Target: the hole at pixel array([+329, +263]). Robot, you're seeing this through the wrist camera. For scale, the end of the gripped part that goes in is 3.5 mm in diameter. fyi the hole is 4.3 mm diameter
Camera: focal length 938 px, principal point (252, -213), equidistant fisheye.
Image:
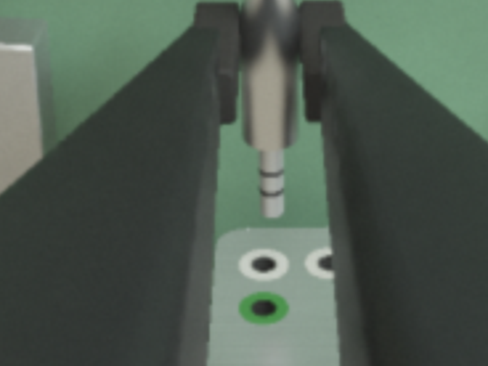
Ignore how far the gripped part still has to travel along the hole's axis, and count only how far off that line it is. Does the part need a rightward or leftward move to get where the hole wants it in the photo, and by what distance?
Rightward, 8.9 mm

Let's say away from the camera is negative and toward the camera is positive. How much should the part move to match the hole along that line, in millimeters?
-4.6 mm
